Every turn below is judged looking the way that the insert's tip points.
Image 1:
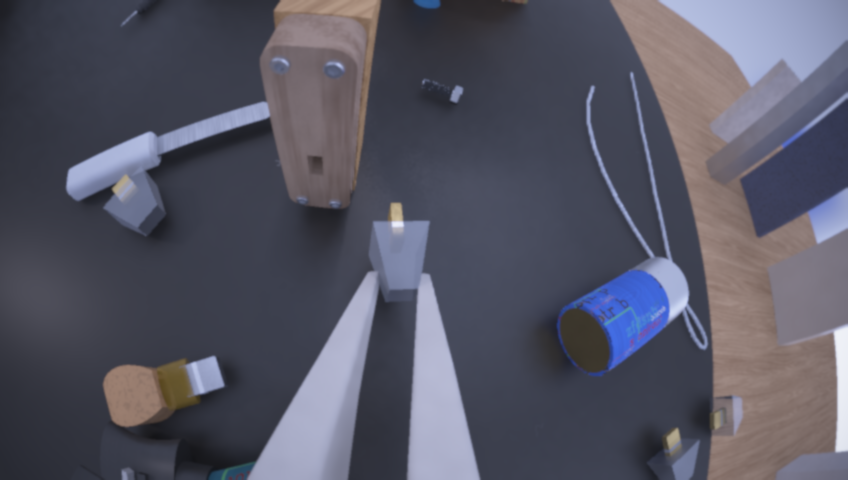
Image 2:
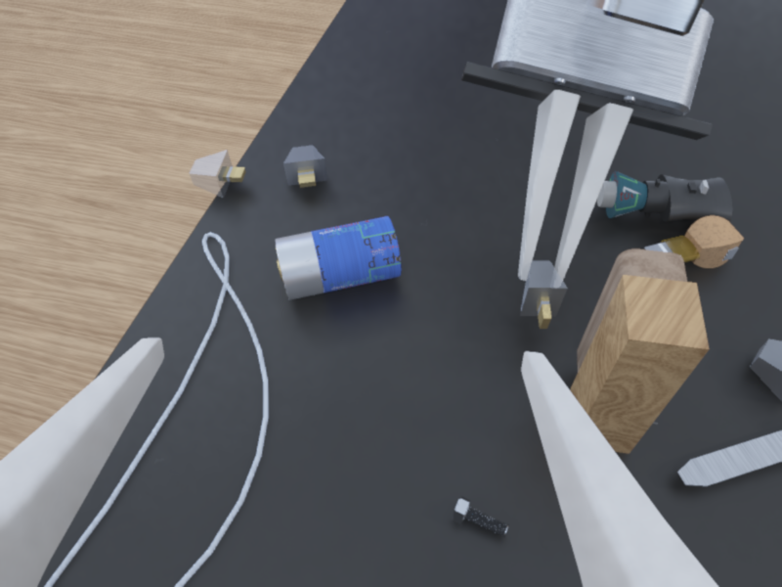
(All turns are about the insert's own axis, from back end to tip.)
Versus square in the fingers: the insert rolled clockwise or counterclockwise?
clockwise

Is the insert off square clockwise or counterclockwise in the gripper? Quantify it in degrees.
clockwise, 10°
